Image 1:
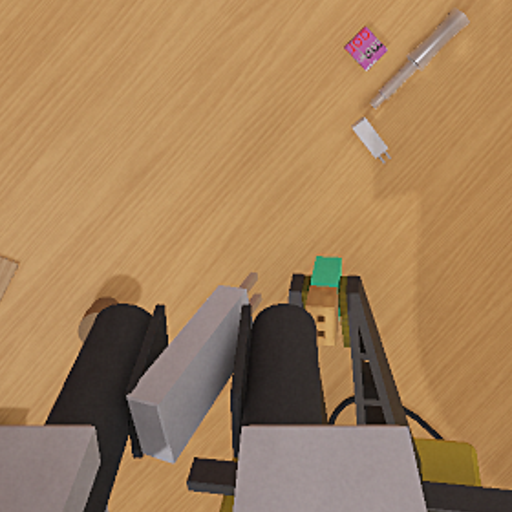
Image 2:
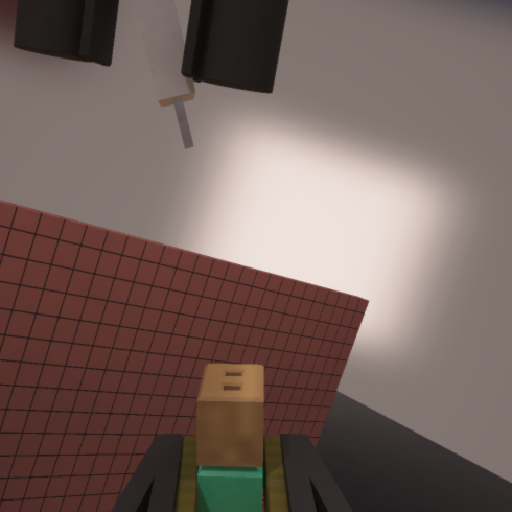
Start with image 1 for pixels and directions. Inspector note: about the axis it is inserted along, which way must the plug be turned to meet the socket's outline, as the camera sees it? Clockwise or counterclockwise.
clockwise

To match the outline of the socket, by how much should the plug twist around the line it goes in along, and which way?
Clockwise, 6°.

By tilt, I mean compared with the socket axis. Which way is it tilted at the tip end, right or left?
right

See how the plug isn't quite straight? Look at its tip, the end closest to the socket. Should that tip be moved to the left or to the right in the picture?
Left

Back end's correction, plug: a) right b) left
a

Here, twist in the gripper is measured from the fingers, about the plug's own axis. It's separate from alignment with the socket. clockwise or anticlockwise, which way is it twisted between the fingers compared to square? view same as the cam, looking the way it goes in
anticlockwise

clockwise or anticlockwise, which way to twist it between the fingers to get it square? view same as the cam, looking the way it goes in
clockwise

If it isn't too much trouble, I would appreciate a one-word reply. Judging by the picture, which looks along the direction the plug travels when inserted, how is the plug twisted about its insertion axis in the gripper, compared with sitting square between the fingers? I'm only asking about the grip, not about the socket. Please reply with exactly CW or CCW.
CCW

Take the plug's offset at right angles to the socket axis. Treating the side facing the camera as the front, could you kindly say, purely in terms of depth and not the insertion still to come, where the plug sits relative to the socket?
In front of it

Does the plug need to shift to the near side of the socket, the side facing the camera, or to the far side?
far

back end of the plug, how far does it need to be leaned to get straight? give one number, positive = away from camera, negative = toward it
-3°

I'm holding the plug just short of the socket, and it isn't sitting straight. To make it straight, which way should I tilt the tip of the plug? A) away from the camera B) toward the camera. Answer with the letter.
A

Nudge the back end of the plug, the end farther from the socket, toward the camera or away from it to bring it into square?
Toward the camera

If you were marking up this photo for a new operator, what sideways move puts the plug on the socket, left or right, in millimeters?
Right, 17 mm
